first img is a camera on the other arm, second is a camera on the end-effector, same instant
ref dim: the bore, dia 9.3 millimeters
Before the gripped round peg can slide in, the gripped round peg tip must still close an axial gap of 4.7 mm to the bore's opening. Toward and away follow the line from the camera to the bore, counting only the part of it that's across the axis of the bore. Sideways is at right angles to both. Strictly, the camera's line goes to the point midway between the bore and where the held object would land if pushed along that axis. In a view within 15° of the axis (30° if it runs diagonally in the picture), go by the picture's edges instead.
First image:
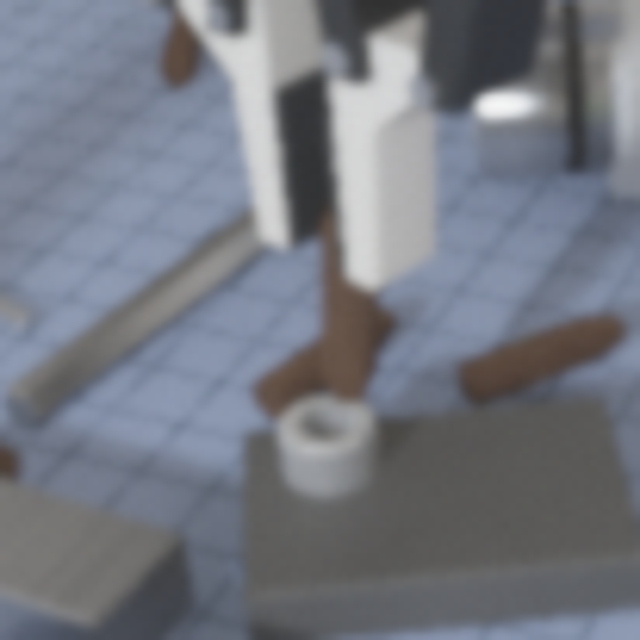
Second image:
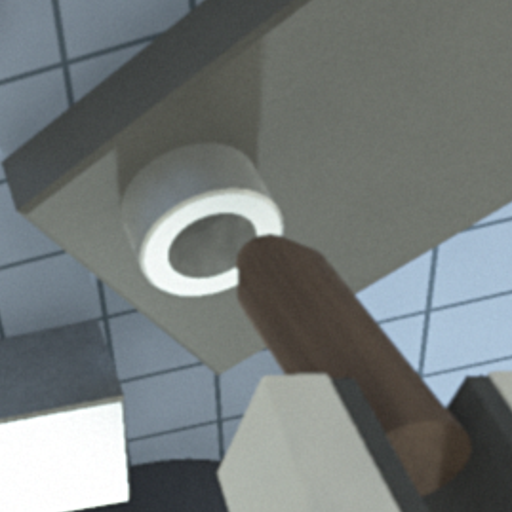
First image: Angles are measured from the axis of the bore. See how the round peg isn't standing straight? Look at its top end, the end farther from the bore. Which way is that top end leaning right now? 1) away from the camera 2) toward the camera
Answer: 1
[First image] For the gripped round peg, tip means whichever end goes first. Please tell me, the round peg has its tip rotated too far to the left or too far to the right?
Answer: Too far to the left.
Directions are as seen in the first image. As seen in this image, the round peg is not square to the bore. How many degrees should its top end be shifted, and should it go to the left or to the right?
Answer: 6 degrees, to the left
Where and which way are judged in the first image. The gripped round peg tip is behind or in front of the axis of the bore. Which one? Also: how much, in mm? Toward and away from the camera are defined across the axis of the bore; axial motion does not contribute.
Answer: in front, 0.5 mm
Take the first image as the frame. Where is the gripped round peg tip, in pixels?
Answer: [349, 396]
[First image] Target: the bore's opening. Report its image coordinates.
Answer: [326, 422]
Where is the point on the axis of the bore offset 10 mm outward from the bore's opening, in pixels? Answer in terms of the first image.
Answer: [320, 369]
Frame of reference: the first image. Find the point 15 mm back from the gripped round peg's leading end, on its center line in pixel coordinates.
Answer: [350, 309]
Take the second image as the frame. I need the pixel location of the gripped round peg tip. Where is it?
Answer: [262, 255]
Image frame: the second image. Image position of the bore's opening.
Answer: [211, 246]
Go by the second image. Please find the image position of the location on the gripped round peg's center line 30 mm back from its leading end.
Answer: [404, 452]
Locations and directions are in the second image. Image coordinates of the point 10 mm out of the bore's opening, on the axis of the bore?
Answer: [243, 309]
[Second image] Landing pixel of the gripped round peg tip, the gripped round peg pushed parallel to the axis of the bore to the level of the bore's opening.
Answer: [247, 226]
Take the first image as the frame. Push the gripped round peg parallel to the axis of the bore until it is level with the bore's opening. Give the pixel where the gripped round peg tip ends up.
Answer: [351, 421]
